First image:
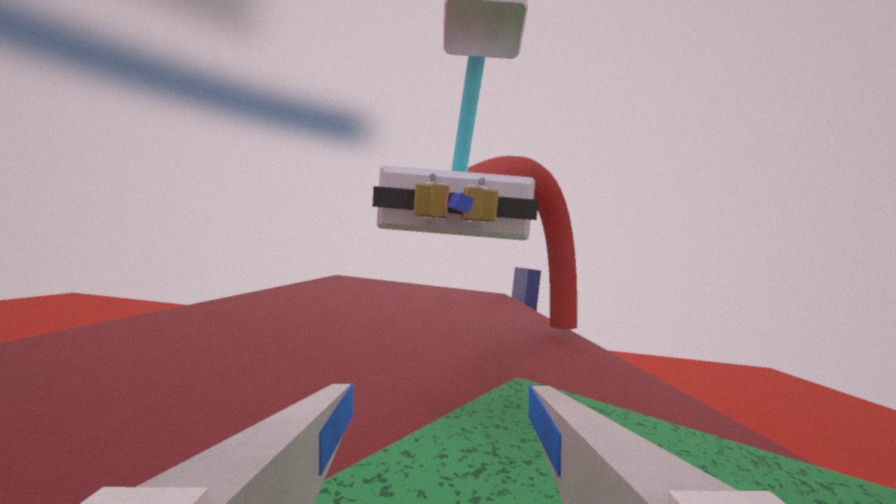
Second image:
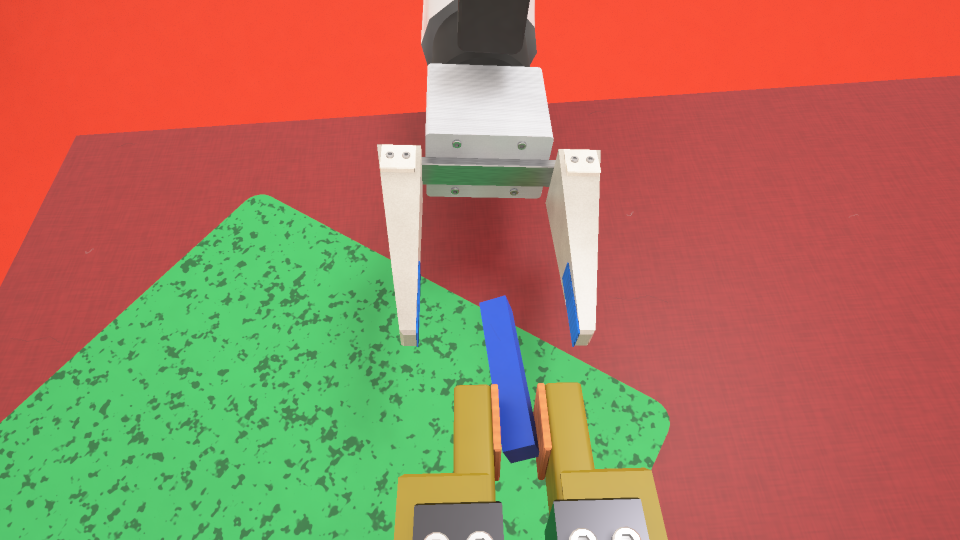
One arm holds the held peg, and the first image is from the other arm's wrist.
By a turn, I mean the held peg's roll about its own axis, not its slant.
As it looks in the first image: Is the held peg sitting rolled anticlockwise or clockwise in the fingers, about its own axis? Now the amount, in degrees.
clockwise, 17°
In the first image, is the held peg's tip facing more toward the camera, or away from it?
toward
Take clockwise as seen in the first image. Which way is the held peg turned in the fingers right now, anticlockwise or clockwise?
clockwise
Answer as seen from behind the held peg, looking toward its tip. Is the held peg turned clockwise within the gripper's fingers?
no
